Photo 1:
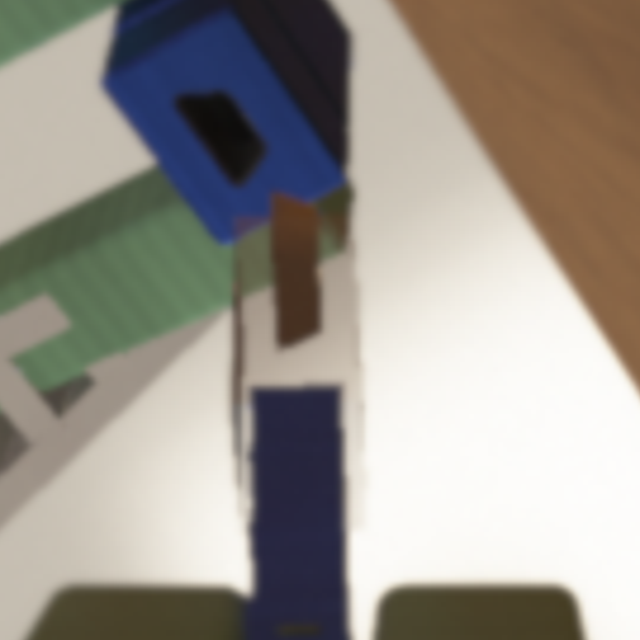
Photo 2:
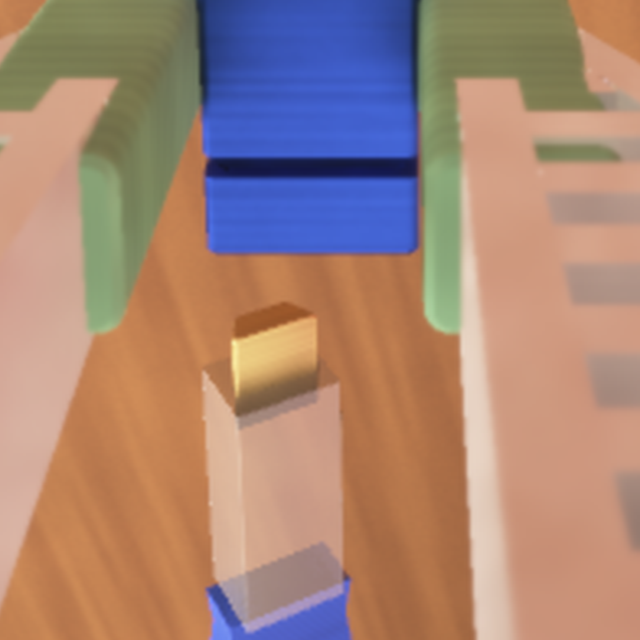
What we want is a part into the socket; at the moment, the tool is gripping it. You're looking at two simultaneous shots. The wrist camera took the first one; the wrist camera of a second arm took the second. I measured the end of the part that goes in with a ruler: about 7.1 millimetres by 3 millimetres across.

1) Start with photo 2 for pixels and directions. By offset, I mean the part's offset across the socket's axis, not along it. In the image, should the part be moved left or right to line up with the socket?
Right

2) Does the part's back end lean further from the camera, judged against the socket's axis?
yes

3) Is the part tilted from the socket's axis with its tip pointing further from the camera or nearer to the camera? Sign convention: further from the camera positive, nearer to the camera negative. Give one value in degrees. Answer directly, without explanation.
-2.6

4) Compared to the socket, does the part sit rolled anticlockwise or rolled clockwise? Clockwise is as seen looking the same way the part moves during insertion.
clockwise

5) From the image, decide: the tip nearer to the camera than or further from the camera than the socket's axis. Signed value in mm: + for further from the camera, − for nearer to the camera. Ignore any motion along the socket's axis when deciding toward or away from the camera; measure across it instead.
3.7
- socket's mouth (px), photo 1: [225, 132]
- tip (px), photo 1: [296, 237]
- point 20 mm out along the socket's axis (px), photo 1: [207, 287]
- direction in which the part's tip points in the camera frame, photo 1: [-0.05, -0.57, 0.82]
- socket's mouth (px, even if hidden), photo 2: [317, 218]
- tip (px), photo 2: [268, 318]
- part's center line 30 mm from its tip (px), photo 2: [279, 617]
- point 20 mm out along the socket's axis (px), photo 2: [321, 446]
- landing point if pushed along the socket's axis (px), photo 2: [264, 195]
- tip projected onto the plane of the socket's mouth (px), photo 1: [301, 158]
